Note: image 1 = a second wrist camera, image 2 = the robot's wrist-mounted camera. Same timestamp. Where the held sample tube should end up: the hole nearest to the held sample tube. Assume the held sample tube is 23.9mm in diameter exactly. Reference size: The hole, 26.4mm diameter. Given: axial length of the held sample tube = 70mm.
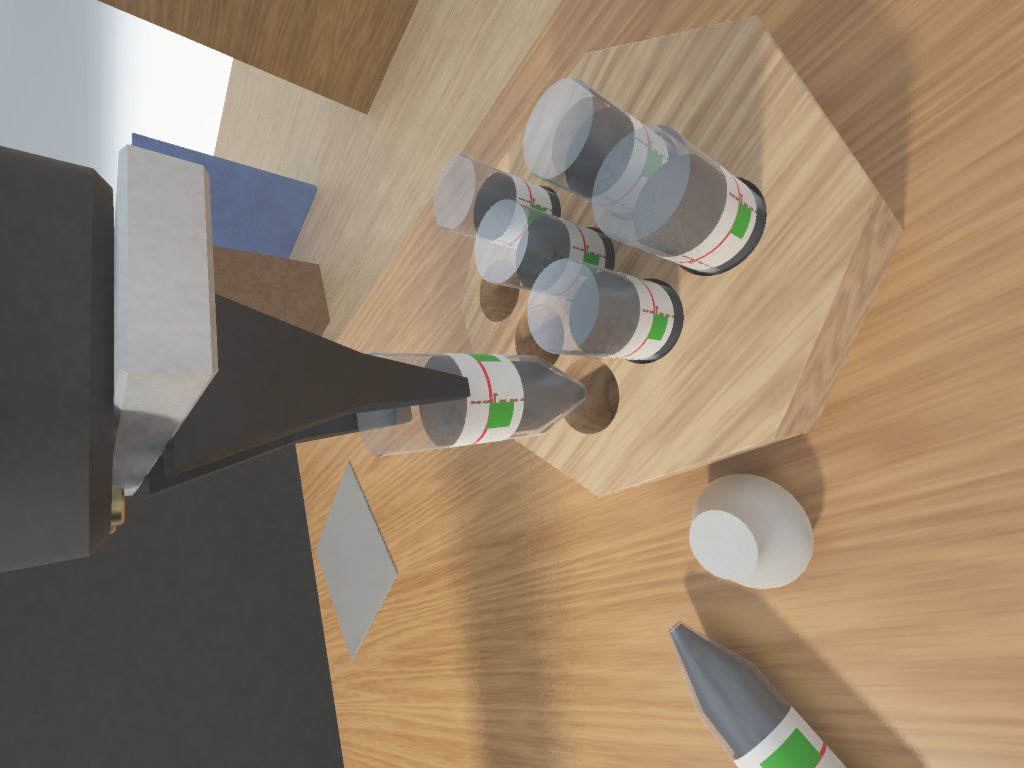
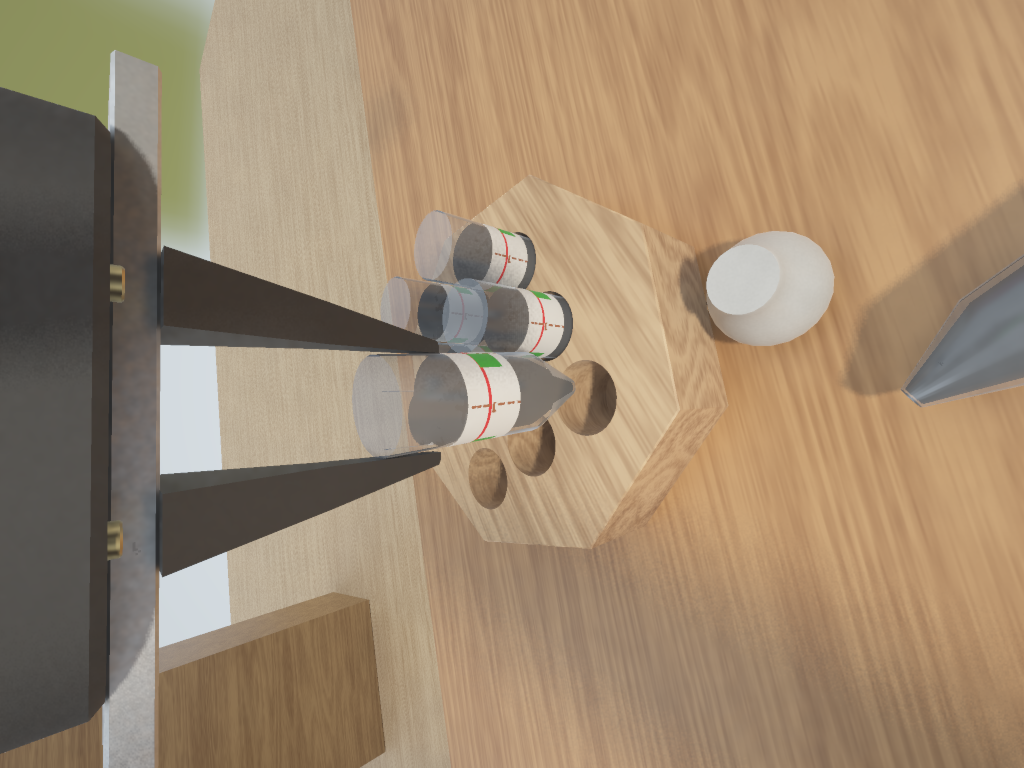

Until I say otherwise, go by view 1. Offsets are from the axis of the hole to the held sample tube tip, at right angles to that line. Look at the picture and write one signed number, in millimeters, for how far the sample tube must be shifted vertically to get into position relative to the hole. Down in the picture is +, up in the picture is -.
+1 mm
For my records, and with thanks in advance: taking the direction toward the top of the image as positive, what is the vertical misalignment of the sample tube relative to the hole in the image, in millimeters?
+1 mm
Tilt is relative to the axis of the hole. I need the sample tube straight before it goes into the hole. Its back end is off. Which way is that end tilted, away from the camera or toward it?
Away from the camera.
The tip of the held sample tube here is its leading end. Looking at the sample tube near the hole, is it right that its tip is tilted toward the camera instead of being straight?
Yes
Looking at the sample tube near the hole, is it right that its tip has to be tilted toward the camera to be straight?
No
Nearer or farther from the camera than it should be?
nearer
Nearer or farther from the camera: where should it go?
farther
